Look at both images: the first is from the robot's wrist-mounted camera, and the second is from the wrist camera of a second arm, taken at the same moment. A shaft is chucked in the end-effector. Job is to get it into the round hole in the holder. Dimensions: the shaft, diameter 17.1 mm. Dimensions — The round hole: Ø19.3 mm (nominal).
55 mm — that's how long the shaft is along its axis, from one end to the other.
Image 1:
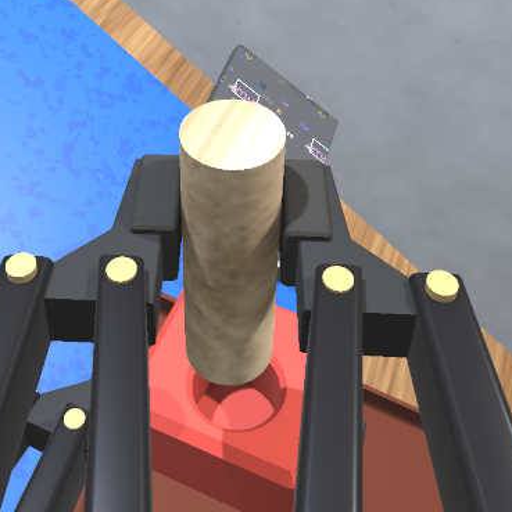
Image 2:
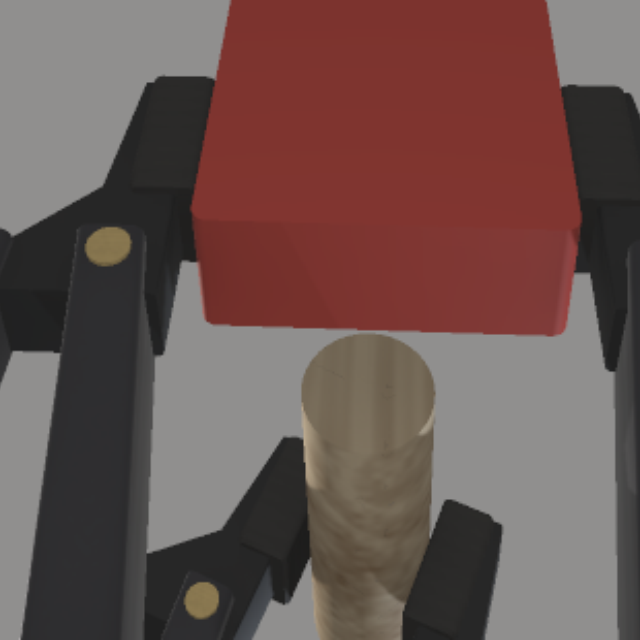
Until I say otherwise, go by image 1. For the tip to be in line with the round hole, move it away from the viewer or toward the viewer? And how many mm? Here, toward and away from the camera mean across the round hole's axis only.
away, 6.0 mm
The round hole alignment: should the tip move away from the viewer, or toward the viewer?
away
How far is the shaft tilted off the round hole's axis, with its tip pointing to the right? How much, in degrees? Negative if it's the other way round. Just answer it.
0.5
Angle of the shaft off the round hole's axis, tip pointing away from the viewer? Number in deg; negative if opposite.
-0.2
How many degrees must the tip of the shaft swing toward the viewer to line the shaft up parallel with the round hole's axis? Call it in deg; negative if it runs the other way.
-0.2
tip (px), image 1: [228, 345]
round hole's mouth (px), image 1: [236, 383]
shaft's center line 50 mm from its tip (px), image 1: [231, 155]
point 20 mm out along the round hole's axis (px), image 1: [238, 325]
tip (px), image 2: [367, 390]
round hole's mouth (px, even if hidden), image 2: [372, 235]
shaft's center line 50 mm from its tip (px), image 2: [370, 594]
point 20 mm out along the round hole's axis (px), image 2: [372, 339]
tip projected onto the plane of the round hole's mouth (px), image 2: [368, 277]
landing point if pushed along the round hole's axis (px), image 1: [226, 409]
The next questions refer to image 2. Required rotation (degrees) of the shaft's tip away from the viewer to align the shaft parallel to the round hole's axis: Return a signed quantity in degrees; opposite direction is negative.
0.0
